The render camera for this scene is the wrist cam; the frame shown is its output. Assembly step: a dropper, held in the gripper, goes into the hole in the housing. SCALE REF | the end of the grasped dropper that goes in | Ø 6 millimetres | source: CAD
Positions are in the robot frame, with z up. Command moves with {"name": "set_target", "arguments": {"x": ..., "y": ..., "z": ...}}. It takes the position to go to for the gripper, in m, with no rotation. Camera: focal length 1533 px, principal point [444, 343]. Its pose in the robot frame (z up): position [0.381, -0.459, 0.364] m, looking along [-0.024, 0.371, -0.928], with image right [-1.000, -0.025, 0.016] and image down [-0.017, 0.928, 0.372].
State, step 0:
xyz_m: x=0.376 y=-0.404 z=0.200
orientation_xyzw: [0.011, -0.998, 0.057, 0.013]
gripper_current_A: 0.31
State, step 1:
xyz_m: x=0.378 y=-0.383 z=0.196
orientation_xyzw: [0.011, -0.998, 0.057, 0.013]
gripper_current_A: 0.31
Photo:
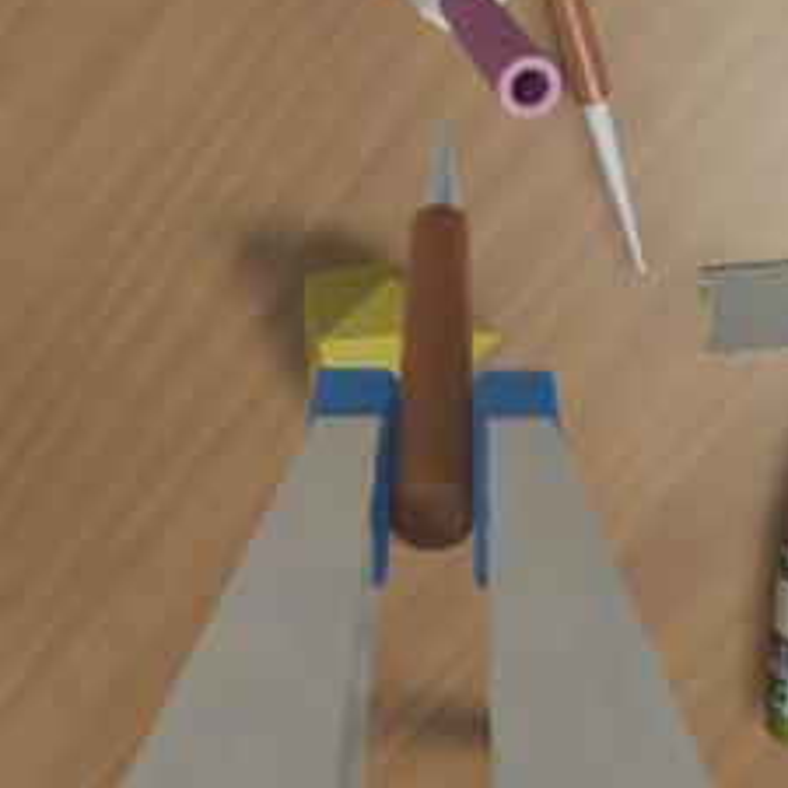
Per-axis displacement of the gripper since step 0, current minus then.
x=0.002 y=0.021 z=-0.004
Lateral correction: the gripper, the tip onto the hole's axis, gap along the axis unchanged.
{"name": "set_target", "arguments": {"x": 0.360, "y": -0.385, "z": 0.193}}
